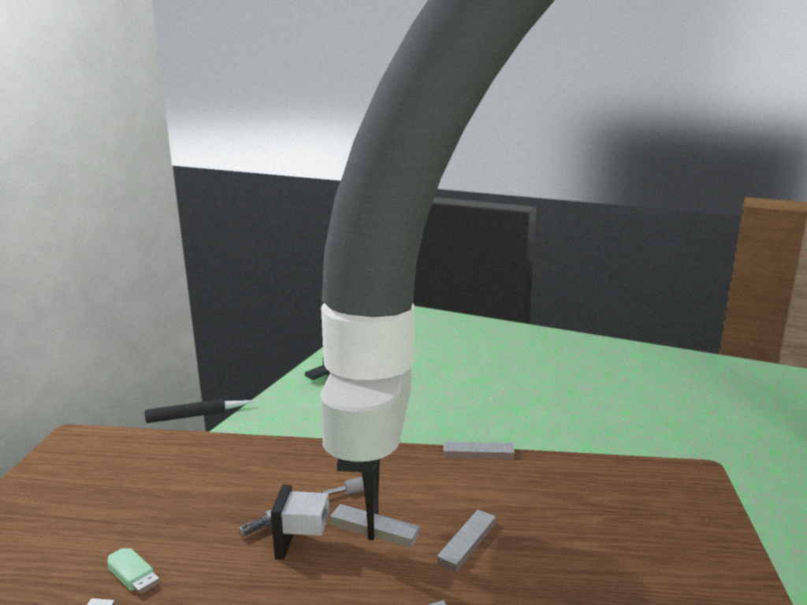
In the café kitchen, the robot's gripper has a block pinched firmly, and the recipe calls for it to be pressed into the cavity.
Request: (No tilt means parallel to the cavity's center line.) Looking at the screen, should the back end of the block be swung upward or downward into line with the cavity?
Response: upward
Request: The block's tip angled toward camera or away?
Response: away
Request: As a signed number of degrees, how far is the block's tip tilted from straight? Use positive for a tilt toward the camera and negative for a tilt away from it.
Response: -11°
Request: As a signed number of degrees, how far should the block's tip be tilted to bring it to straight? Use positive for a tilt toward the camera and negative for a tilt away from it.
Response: +11°
